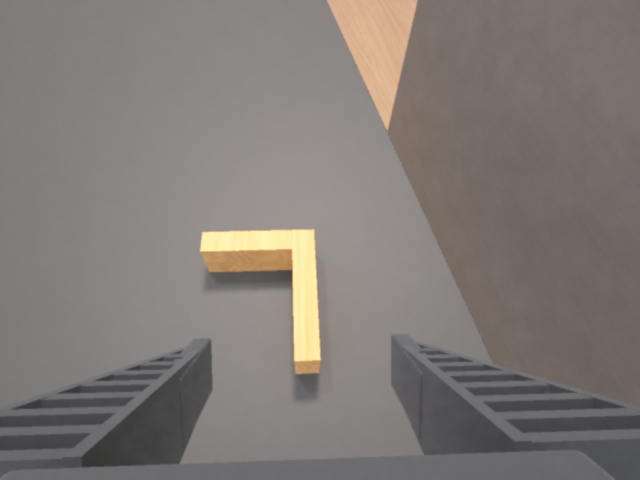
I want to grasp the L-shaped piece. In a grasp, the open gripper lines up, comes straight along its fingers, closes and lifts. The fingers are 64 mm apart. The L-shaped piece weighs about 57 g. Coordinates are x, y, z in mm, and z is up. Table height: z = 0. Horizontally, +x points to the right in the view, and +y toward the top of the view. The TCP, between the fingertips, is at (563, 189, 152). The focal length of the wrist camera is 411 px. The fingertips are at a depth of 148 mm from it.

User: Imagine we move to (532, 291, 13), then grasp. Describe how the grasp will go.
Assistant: A finger hits the L-shaped piece on the way in.

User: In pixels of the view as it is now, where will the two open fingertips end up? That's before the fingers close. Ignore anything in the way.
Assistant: (223, 278) and (306, 277)

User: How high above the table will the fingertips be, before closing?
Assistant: 13 mm
